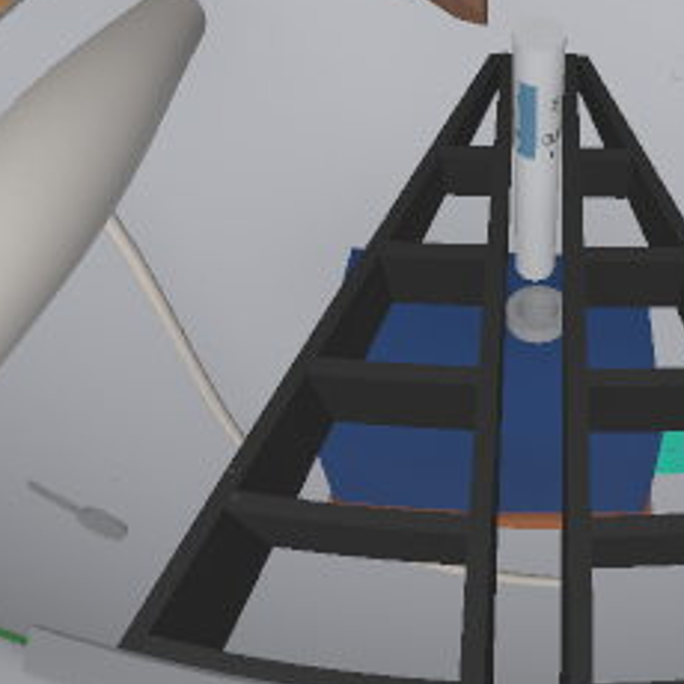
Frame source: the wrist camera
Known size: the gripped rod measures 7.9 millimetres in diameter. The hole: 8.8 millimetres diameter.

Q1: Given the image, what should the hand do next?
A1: Swing the gripped rod's rear end 14 degrees away from the viewer, pivoting on its tip. Shift the gripped rod 0.7 mm to the right and 3.8 mm toward the viewer. Then push it straight in.

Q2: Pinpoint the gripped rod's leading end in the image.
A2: x=535, y=264

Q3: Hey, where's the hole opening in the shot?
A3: x=537, y=308

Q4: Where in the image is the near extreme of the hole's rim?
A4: x=537, y=323

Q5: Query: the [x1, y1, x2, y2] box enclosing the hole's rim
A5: [517, 293, 558, 323]

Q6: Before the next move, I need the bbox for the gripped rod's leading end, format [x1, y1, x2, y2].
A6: [515, 248, 554, 280]

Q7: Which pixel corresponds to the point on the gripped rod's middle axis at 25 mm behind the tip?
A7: x=536, y=192

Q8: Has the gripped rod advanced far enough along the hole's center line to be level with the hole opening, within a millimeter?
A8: No

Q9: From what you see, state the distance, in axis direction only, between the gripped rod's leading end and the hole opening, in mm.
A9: 9.3

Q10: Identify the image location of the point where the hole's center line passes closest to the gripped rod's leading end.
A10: x=538, y=277

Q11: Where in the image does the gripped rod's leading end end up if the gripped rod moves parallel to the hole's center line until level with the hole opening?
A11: x=534, y=295
